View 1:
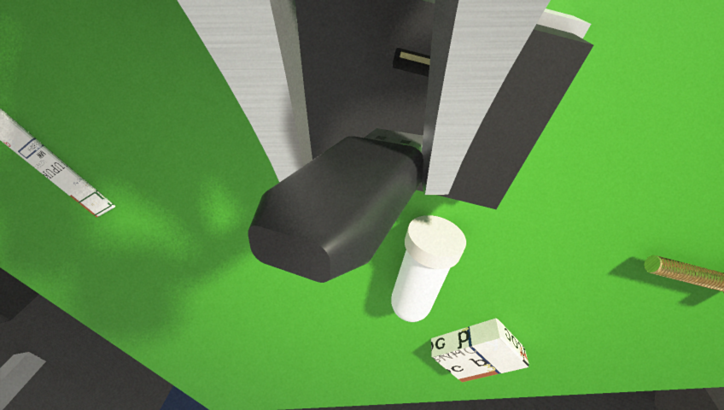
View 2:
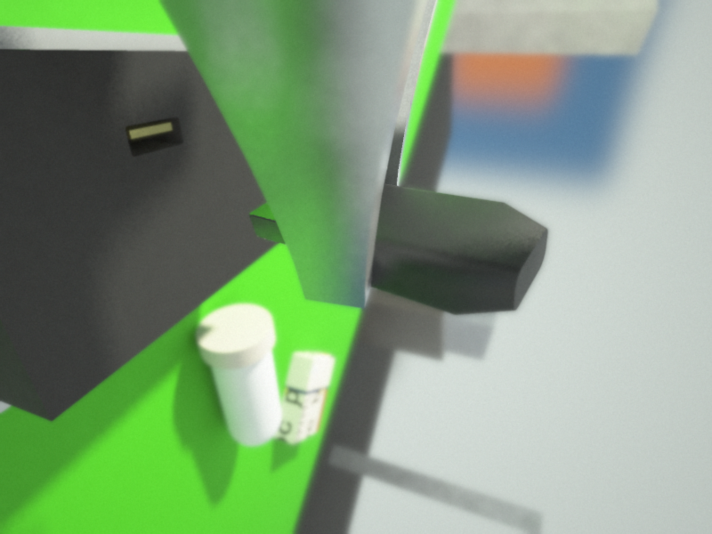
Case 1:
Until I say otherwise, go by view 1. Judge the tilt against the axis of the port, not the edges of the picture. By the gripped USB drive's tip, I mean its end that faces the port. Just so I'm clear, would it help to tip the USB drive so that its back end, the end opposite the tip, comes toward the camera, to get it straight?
No

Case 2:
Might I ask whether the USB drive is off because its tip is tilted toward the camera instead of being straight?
No

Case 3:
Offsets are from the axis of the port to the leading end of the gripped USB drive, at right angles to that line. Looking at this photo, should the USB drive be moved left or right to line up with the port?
It should be moved right.

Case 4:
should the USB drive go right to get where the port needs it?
yes

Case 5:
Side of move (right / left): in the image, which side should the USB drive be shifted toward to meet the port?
Right

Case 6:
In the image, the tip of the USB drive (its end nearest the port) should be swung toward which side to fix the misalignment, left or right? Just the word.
left

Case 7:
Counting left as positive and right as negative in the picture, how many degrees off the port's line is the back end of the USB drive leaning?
16°

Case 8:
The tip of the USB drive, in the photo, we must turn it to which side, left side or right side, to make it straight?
left

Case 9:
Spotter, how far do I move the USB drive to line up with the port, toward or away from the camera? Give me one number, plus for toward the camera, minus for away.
+10 mm

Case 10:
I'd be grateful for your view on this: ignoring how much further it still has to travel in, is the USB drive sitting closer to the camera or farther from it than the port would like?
farther

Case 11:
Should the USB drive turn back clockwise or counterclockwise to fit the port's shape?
clockwise
